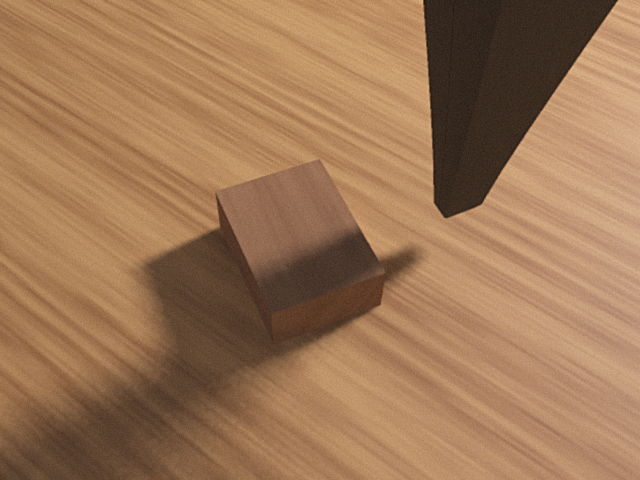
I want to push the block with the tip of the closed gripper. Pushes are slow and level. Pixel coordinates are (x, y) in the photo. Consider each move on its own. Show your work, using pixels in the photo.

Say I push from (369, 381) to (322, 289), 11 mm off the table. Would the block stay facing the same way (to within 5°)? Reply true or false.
Center of mass: (297, 247)
The line of the push goes through the center of mass.
That leaves almost no lever to turn it.
Answer: true

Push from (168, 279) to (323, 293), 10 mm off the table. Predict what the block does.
Center of mass: (297, 247)
Looking along the push, its line passes 16 mm right of the center of mass.
Pushing on the right turns it counterclockwise.
Answer: It slides, and turns counterclockwise by about 40° (seen from above).

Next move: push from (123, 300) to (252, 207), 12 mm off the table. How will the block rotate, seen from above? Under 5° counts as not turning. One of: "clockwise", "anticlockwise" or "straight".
Center of mass: (297, 247)
Looking along the push, its line passes 20 mm left of the center of mass.
Pushing on the left turns it clockwise.
Answer: clockwise

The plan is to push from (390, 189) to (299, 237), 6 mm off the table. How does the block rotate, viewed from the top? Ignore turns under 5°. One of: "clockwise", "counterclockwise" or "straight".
Center of mass: (297, 247)
Looking along the push, its line passes 5 mm right of the center of mass.
Pushing on the right turns it counterclockwise.
Answer: counterclockwise

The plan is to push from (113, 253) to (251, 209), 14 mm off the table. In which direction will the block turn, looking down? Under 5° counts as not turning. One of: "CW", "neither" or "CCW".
Center of mass: (297, 247)
Looking along the push, its line passes 16 mm left of the center of mass.
Pushing on the left turns it clockwise.
Answer: CW
